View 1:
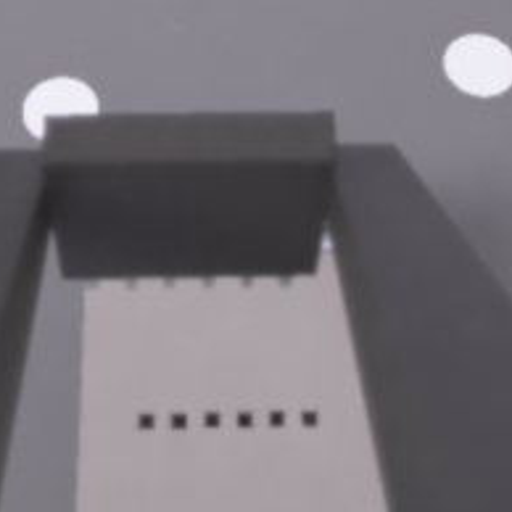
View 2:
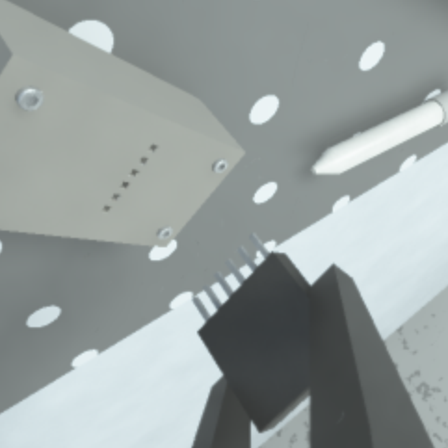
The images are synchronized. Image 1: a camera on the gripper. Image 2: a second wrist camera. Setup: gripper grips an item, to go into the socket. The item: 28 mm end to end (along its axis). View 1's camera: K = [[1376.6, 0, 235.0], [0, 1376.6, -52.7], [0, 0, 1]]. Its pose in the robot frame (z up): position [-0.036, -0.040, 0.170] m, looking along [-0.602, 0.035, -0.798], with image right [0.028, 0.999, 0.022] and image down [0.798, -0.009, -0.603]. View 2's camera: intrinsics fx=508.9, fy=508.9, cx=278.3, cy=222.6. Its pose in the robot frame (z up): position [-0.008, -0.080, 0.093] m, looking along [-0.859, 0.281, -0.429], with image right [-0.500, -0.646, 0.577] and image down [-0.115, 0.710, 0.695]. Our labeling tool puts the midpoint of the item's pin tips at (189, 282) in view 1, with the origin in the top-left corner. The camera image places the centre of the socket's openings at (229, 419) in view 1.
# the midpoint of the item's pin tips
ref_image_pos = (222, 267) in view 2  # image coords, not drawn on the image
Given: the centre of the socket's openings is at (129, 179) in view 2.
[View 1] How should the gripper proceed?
Shift the item 0.004 m right and 0.003 m closer to the camera. Then push it straight in.
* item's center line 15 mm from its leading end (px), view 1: (189, 212)
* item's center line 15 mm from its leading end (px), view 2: (266, 329)
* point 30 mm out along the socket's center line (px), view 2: (202, 285)
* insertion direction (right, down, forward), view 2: [-0.58, -0.69, 0.43]
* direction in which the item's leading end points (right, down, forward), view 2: [-0.56, -0.70, 0.45]
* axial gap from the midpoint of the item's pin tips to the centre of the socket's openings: 0.029 m
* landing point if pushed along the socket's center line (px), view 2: (150, 168)
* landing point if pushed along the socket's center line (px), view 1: (190, 392)
